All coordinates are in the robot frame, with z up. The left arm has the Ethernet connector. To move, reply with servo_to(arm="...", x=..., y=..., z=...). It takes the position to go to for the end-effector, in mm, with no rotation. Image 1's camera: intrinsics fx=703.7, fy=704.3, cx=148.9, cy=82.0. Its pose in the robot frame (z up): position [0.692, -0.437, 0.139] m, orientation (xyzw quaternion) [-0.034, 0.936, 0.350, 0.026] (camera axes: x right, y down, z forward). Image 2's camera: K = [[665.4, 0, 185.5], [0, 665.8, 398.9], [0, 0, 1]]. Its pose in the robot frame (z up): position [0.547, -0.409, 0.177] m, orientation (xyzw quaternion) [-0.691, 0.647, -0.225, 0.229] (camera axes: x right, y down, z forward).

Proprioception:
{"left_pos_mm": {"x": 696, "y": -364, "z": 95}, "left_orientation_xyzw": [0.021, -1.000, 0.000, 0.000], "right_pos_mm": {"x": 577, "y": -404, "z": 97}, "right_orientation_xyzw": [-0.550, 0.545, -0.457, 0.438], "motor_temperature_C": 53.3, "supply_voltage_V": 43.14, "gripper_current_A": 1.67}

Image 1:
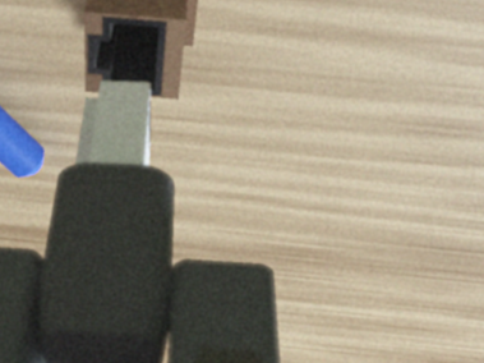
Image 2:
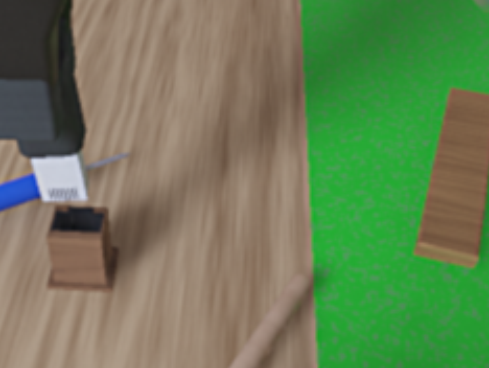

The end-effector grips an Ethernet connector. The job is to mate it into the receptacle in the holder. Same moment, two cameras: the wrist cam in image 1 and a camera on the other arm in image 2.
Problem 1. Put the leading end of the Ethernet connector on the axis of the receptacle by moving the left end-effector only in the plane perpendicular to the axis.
servo_to(arm="left", x=696, y=-366, z=95)
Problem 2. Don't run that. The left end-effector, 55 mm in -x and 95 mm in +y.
servo_to(arm="left", x=641, y=-269, z=95)
